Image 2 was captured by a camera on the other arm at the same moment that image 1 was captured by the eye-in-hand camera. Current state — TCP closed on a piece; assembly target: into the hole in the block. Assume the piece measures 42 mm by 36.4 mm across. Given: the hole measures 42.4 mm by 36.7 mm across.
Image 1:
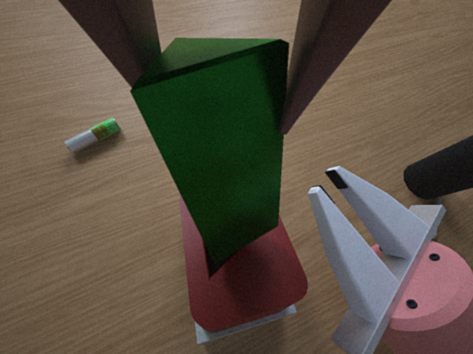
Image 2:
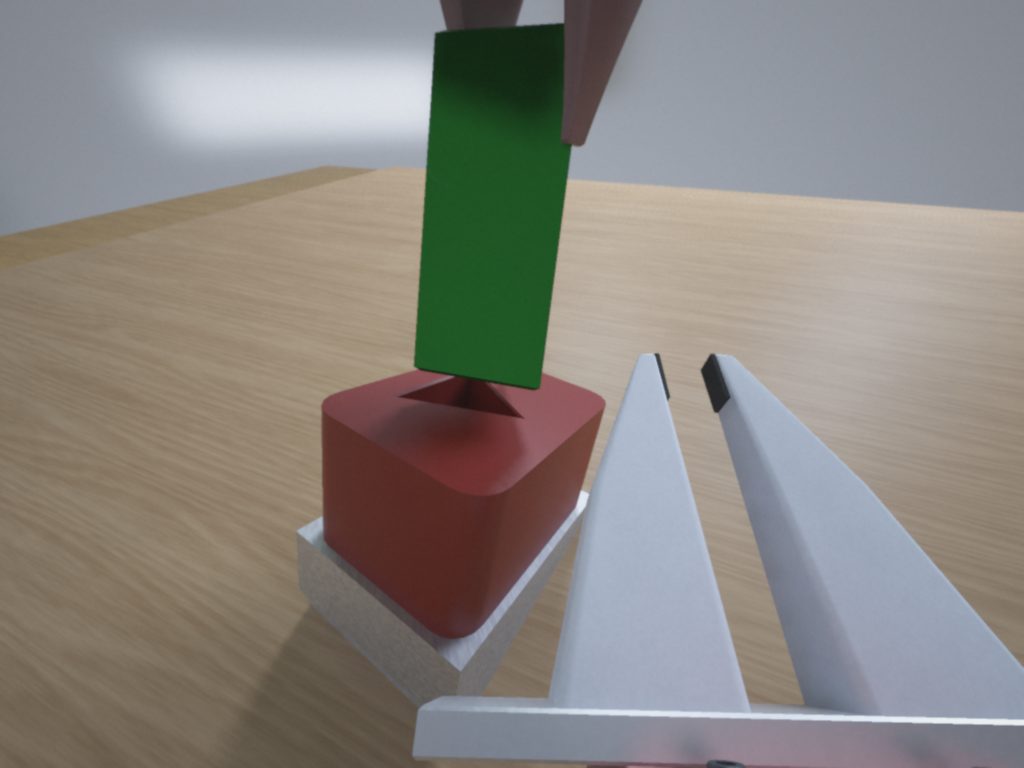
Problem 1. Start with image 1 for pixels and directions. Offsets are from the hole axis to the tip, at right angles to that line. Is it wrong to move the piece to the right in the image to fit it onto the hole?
Yes
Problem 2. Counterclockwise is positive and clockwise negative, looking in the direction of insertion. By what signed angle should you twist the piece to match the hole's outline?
+15°
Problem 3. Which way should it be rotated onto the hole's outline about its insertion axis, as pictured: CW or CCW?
CCW
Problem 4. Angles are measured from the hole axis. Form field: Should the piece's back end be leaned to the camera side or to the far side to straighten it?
The back end should be leaned 4° to the camera side.
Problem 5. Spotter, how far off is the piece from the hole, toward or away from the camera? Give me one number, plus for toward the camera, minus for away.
-1.9 mm
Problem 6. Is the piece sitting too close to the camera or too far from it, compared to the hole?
Too far
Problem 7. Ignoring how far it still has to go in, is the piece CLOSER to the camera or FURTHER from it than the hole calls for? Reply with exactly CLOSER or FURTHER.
FURTHER
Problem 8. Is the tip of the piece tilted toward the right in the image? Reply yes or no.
yes
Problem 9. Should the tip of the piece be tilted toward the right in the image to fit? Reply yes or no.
no
